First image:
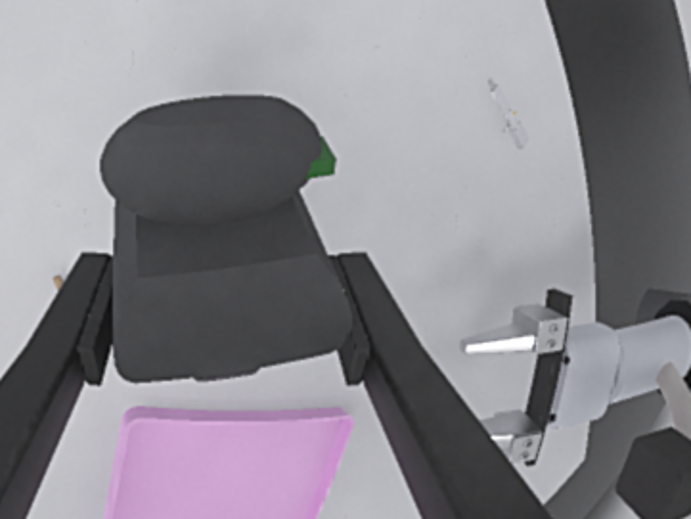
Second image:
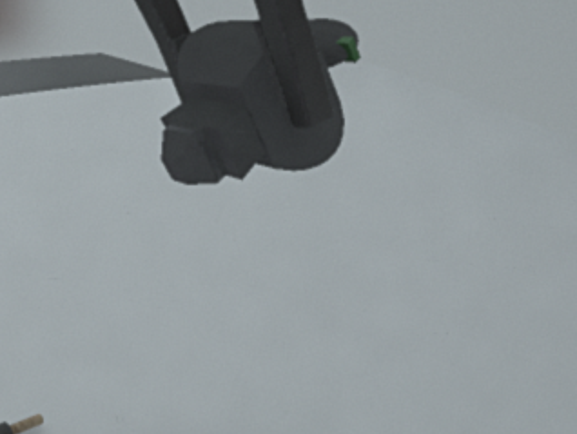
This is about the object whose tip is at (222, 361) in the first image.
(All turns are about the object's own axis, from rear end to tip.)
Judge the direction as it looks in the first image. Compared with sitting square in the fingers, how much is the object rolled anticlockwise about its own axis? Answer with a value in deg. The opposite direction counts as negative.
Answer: 9
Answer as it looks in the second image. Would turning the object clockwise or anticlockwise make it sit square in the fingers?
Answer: anticlockwise
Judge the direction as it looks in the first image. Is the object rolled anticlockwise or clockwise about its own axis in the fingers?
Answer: anticlockwise
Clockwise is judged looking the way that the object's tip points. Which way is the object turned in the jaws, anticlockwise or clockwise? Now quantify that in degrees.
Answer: anticlockwise, 9°
